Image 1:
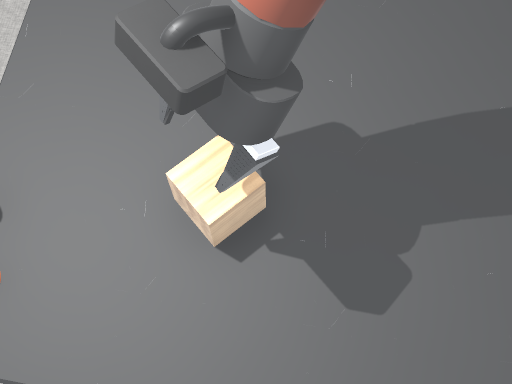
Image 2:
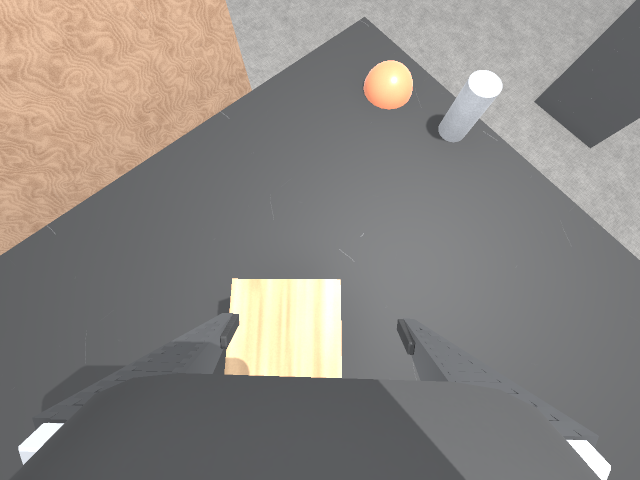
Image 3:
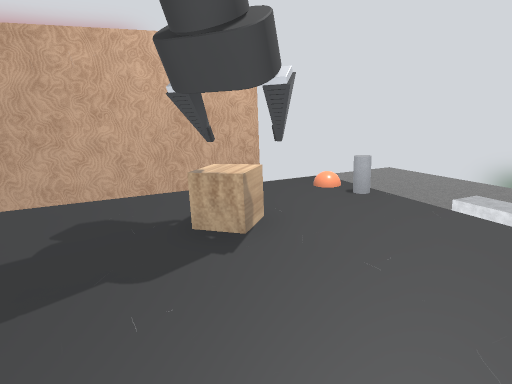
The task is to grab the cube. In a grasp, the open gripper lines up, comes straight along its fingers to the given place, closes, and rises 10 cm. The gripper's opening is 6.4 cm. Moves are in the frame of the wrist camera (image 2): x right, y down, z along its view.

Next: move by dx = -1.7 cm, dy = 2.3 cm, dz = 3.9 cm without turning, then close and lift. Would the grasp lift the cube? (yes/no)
yes

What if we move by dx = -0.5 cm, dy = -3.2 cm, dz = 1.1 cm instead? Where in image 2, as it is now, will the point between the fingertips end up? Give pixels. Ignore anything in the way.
(307, 242)

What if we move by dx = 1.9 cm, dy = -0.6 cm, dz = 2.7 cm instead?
(355, 294)
